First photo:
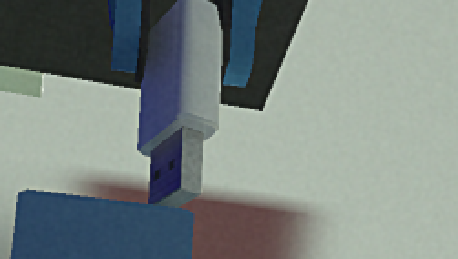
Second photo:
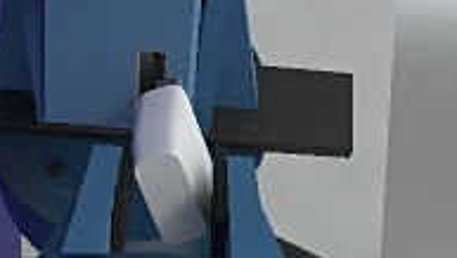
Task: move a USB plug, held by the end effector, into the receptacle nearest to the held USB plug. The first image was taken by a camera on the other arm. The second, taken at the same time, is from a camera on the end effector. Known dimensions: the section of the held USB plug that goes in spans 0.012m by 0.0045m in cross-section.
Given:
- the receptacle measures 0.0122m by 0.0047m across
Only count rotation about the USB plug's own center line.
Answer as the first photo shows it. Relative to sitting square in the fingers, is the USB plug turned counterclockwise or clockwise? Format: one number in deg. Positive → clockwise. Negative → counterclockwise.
23
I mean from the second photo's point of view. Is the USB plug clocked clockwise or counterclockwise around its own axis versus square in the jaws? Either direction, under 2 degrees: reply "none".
counterclockwise
